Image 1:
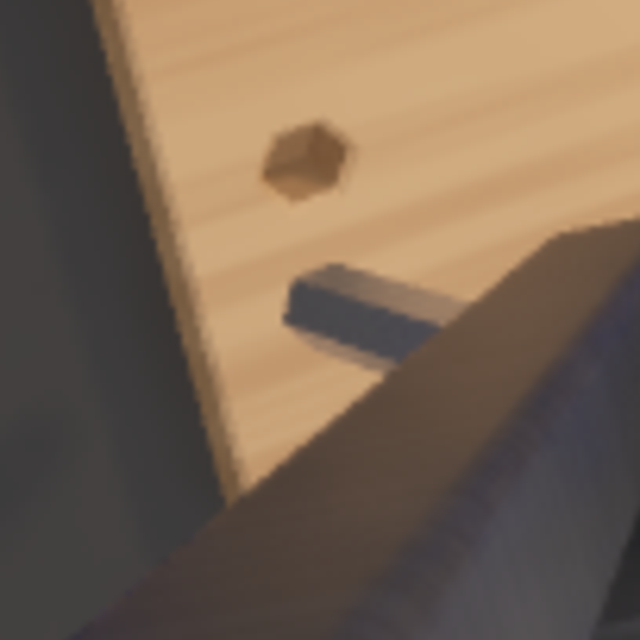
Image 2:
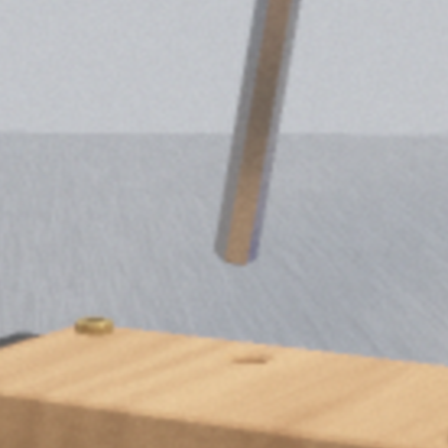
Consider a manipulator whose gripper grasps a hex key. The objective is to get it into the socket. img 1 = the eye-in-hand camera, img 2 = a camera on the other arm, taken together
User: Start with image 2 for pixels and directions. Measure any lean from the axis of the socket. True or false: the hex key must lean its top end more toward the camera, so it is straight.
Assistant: False
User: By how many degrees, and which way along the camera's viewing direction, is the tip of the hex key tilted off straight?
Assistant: 14° away from the camera
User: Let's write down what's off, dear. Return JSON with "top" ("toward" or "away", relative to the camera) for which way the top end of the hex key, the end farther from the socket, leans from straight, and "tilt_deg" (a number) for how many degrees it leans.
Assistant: {"top": "toward", "tilt_deg": 14}
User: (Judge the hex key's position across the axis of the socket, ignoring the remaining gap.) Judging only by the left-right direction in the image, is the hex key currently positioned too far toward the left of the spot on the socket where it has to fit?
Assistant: Yes
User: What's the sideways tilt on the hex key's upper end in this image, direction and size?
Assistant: Right, 9°
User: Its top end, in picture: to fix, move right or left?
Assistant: left
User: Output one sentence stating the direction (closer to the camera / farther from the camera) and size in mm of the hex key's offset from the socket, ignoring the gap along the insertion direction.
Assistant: The hex key is 5.7 mm farther from the camera.
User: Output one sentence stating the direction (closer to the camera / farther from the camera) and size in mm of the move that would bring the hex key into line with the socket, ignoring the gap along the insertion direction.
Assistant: Move it 5.7 mm closer to the camera.
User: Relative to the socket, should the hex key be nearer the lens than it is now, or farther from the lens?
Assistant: Nearer
